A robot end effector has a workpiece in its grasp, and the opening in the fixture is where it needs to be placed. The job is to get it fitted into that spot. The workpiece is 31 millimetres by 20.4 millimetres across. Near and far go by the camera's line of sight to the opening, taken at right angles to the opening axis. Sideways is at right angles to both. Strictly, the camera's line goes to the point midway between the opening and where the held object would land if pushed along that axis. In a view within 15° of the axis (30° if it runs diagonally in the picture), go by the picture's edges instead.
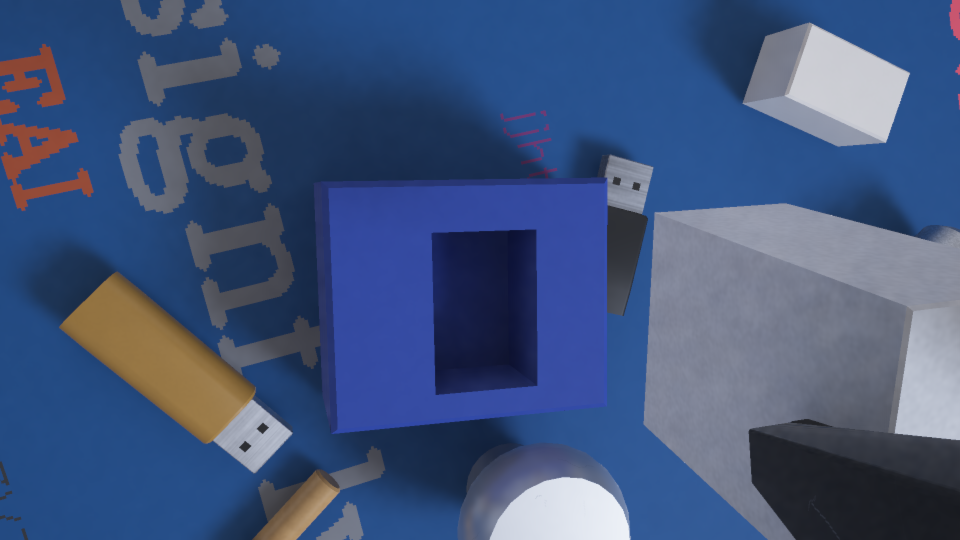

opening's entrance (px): (486, 311)
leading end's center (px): (712, 314)
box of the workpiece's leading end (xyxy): [642, 202, 783, 423]
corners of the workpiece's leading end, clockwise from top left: (653, 212), (783, 202), (763, 404), (642, 423)
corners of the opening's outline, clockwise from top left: (431, 232), (536, 229), (537, 385), (435, 395)
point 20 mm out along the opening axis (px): (517, 329)
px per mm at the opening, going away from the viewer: 4.8
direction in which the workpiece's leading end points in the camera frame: [-0.28, -0.25, 0.93]
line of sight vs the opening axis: 18°
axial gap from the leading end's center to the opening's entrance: 47.2 mm
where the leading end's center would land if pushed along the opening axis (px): (581, 277)
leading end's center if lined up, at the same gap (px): (579, 365)
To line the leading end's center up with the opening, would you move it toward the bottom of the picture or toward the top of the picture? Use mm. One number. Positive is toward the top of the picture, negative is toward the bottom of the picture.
-13.5
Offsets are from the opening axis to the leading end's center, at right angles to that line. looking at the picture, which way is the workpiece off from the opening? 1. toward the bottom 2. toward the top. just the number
2
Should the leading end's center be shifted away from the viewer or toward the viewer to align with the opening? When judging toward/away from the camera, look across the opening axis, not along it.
toward
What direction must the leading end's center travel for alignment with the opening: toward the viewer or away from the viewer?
toward
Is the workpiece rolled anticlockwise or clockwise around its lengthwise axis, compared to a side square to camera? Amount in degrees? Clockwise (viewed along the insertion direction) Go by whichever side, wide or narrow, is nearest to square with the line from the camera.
anticlockwise, 30°
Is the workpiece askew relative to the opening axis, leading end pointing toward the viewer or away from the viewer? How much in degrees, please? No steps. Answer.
toward, 5°
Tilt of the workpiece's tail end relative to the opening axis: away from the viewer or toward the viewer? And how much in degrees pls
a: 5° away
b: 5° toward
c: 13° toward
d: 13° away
a
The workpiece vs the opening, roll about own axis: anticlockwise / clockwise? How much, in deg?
anticlockwise, 2°
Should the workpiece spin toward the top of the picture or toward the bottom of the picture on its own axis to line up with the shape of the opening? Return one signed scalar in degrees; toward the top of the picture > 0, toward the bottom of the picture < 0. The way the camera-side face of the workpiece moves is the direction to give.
2
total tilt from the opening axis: 9°
